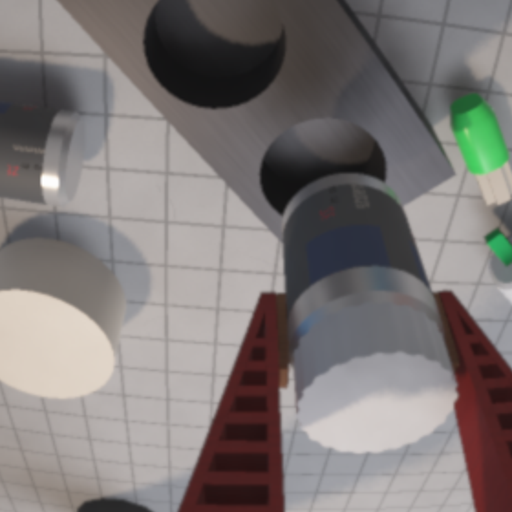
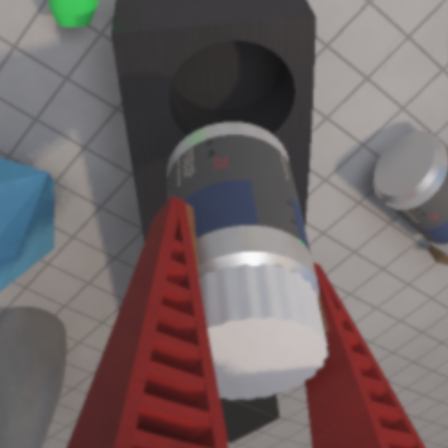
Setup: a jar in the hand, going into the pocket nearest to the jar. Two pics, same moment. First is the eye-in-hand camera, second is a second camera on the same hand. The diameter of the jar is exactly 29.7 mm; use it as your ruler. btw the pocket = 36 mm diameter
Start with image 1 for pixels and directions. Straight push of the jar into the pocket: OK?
No. Move the jar 3 mm left and 4 mm away from the camera. Then slide it straight in.
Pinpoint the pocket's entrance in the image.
x=323, y=175
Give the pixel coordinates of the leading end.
x=343, y=222
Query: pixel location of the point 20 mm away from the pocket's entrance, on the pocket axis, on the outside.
x=330, y=217
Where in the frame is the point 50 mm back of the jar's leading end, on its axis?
x=373, y=382
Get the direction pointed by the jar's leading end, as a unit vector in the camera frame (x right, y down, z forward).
[-0.02, -0.52, 0.85]
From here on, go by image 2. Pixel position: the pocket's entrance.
x=232, y=97
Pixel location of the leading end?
x=227, y=166
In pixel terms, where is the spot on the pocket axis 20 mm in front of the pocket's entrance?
x=240, y=139
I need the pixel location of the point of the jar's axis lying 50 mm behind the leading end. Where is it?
x=247, y=336
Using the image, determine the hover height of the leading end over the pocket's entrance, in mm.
28 mm
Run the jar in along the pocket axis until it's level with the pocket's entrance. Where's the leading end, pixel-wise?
x=217, y=105
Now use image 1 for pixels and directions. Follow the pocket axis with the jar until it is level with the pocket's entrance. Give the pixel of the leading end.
x=331, y=162
